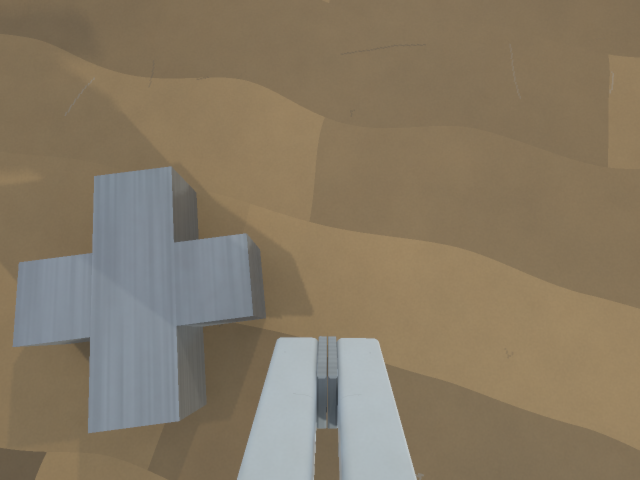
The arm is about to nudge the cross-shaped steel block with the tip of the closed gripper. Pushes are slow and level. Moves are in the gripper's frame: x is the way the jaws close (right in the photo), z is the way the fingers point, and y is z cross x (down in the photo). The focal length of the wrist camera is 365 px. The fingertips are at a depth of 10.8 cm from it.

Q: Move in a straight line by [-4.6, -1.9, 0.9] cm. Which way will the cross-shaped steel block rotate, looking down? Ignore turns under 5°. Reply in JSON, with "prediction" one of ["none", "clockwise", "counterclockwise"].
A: {"prediction": "counterclockwise"}

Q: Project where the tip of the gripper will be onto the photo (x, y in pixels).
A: [181, 286]

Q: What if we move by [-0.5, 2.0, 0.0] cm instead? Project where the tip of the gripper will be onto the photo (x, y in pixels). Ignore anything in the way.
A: [311, 416]
